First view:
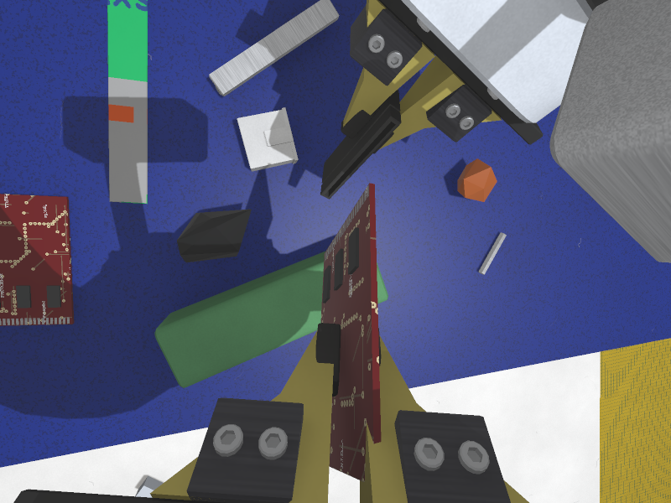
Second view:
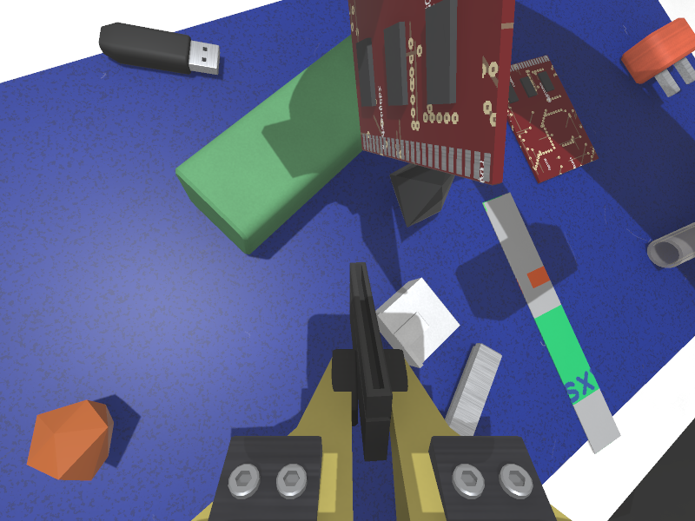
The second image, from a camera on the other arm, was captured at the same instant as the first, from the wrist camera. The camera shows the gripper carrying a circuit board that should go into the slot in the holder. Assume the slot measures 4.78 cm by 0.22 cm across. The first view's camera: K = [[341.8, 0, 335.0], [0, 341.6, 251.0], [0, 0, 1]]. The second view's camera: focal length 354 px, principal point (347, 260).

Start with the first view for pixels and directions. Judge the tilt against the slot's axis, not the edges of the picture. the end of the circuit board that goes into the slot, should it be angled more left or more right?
right

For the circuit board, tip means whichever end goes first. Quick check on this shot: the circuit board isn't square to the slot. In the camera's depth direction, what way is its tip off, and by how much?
Toward the camera, 8°

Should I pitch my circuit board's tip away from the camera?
Yes.

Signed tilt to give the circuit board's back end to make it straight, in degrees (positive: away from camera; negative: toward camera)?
-8°

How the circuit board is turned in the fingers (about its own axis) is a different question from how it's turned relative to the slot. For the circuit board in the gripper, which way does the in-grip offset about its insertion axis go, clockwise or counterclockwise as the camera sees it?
clockwise

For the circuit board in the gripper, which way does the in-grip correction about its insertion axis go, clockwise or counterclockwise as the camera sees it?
counterclockwise

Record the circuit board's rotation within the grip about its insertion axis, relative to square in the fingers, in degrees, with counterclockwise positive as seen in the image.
-15°

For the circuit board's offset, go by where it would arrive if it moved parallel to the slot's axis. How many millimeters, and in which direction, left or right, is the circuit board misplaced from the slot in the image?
3 mm, left

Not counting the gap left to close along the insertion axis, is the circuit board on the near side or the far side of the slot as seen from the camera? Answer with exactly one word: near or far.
near

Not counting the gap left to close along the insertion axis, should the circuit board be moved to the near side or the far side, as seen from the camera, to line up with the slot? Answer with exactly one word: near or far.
far

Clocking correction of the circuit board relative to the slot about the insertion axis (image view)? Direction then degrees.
CW 15 deg

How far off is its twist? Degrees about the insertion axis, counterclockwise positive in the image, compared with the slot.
+15
